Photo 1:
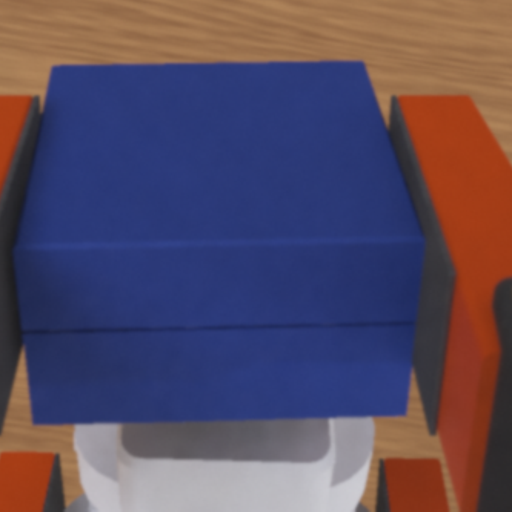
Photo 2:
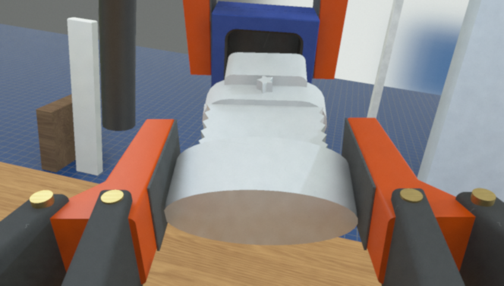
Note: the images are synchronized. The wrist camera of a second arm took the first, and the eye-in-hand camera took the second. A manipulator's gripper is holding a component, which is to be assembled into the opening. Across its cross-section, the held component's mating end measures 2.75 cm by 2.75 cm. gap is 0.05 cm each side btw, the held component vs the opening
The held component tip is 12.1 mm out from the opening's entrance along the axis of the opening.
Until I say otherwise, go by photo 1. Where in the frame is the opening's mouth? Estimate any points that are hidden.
(213, 306)
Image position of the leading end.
(226, 372)
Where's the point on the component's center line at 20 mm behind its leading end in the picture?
(223, 453)
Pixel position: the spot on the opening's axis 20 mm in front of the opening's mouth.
(213, 423)
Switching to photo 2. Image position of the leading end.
(266, 83)
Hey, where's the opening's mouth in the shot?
(262, 69)
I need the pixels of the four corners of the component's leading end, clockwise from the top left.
(230, 52), (303, 54), (298, 112), (232, 110)
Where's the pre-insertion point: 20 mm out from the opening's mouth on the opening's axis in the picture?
(261, 88)
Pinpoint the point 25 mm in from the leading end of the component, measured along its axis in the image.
(264, 127)
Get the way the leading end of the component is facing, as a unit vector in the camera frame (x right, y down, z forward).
[0.05, -0.67, 0.74]
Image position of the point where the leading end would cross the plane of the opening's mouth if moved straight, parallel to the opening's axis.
(266, 72)
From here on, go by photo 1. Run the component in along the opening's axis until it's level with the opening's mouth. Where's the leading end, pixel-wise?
(227, 298)
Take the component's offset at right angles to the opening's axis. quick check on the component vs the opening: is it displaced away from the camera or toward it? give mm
away from the camera, 1 mm
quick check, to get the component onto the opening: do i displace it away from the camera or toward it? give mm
toward the camera, 1 mm
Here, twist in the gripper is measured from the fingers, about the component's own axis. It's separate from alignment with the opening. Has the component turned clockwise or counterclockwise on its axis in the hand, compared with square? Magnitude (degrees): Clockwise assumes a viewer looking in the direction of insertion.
1° clockwise
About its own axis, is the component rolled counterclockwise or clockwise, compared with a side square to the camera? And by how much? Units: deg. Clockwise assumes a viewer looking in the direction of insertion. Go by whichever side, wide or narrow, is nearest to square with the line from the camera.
1° clockwise
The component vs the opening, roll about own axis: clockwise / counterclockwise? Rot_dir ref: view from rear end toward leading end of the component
Counterclockwise
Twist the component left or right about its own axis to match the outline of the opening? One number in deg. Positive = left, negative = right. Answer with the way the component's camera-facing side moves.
-3
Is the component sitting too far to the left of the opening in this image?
No
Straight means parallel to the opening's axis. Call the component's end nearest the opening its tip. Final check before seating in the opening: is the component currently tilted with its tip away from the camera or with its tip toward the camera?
It is tilted with its tip 13° toward the camera.
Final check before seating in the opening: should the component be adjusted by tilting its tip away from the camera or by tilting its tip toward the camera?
It should be adjusted by tilting its tip 13° away from the camera.
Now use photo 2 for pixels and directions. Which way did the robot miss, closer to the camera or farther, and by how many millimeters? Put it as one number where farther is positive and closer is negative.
+1 mm
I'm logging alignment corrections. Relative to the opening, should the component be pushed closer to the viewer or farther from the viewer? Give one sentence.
It should be pushed closer to the viewer.
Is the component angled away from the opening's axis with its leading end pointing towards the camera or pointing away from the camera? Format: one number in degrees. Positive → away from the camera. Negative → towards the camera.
-13
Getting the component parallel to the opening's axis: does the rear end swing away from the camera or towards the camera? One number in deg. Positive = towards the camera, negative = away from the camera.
13
